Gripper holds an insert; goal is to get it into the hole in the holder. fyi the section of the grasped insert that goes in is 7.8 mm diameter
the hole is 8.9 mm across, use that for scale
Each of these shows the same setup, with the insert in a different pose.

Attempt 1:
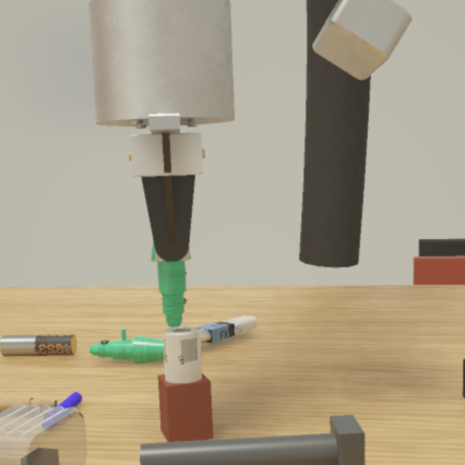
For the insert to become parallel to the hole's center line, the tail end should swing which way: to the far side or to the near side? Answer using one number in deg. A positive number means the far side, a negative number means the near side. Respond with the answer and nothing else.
0

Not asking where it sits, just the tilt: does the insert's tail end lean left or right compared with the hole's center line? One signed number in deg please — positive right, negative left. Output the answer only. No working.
0

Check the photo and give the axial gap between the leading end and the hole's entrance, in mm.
2.2

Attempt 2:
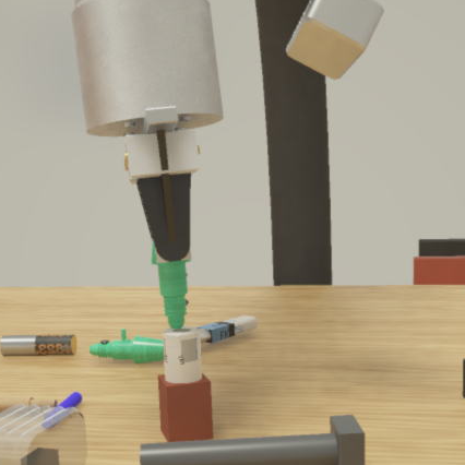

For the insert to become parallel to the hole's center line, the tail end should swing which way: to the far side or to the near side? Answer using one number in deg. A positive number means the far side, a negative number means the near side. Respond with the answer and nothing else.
1

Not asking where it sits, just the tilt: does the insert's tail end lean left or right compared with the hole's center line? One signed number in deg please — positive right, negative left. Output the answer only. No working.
-2

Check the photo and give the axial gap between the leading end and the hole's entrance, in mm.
1.4

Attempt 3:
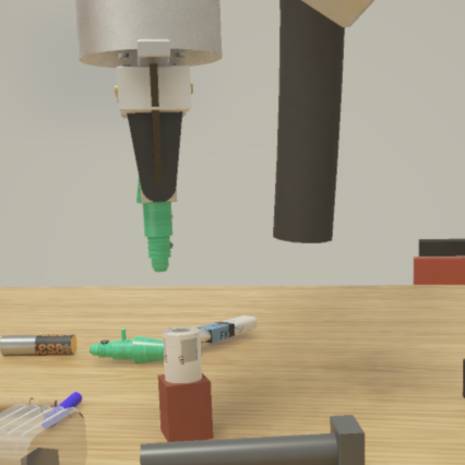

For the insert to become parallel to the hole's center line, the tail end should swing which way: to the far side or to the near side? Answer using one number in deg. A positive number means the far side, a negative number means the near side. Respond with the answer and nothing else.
0

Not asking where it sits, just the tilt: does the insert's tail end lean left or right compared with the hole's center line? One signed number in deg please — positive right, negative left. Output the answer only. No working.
0

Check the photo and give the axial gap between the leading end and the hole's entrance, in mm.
28.4

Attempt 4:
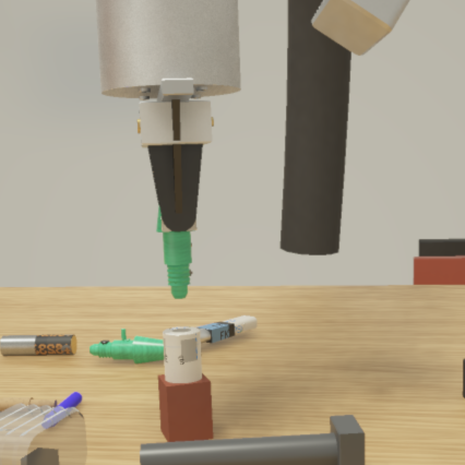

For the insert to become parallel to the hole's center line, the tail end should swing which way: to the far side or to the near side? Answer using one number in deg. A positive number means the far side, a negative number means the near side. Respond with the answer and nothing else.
0

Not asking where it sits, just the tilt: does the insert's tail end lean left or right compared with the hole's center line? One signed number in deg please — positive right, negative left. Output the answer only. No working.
0

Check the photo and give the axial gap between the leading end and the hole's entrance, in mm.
15.1

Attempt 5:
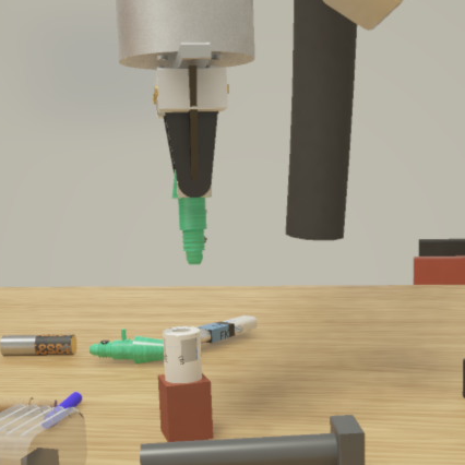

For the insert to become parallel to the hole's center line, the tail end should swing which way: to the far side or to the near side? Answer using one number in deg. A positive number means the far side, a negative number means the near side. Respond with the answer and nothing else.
-5

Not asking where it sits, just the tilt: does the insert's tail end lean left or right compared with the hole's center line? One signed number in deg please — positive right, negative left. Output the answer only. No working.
0

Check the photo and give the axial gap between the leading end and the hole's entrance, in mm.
29.4

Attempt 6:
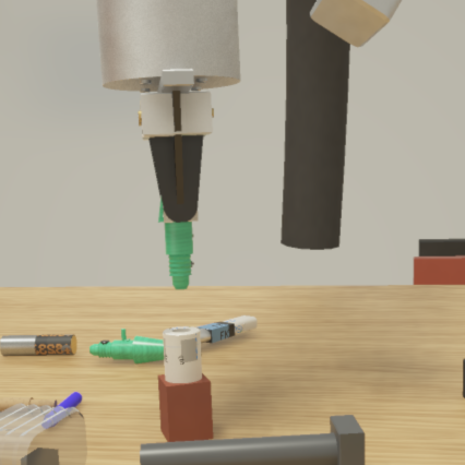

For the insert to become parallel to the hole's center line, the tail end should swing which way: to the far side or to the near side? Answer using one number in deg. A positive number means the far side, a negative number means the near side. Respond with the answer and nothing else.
-4

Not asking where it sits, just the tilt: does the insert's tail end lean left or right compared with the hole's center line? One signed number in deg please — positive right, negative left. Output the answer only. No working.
0

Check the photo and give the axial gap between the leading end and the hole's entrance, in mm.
18.9

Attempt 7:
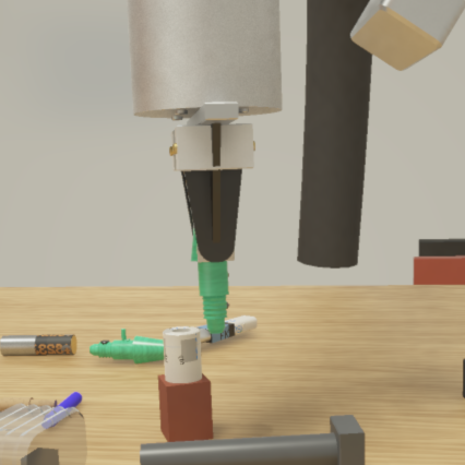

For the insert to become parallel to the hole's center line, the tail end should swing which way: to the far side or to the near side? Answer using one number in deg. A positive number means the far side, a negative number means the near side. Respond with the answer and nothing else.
-6

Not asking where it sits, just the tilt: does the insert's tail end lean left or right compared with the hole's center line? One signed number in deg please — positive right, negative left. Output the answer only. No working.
-1

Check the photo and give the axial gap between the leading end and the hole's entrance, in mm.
4.2

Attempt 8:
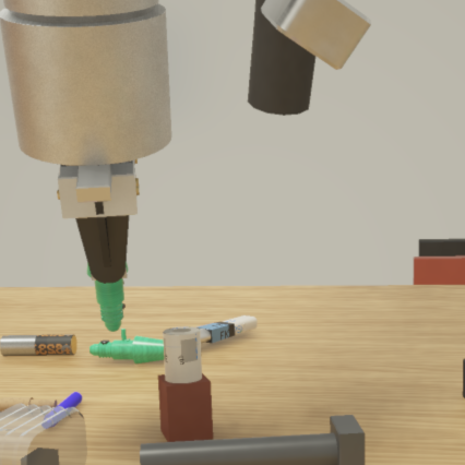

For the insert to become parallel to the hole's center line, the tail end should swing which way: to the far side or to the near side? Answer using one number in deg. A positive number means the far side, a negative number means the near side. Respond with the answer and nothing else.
21

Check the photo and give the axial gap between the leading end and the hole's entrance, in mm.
1.1
